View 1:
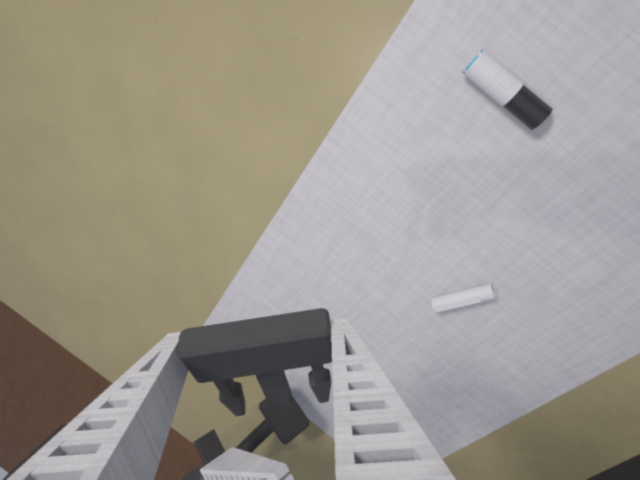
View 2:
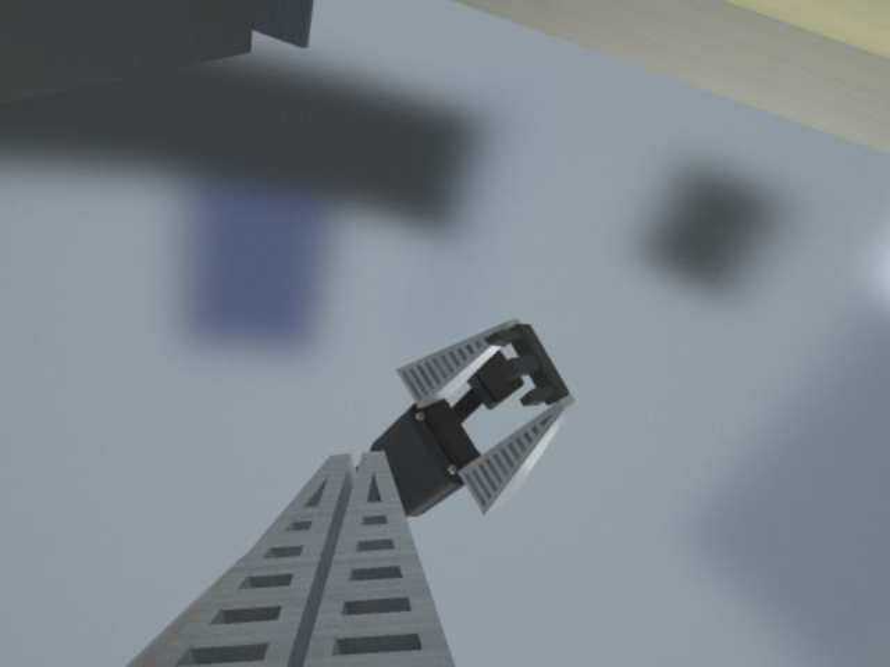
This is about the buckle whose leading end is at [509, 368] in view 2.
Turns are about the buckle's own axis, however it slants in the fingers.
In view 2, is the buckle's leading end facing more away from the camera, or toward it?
toward
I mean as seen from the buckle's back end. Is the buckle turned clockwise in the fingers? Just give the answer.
no
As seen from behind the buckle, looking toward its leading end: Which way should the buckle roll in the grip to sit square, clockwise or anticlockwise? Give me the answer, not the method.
clockwise
